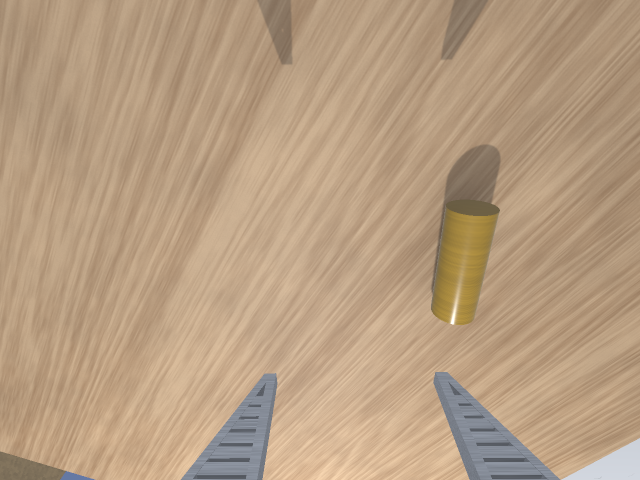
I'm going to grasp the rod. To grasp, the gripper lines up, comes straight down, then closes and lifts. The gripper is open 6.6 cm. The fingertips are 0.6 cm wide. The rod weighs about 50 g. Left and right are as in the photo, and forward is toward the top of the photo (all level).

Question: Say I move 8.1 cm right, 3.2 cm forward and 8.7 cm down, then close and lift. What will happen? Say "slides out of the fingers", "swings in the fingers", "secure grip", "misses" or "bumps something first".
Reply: secure grip

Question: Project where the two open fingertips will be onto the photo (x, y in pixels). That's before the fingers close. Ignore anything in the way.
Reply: (419, 227) and (524, 225)

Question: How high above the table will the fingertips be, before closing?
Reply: 1.4 cm

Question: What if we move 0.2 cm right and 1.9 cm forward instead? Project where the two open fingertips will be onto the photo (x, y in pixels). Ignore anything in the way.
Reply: (278, 345) and (446, 343)

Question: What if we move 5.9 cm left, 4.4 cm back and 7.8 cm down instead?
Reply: (214, 327) and (305, 326)

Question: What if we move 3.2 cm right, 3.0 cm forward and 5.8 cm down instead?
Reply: (345, 251) and (465, 249)
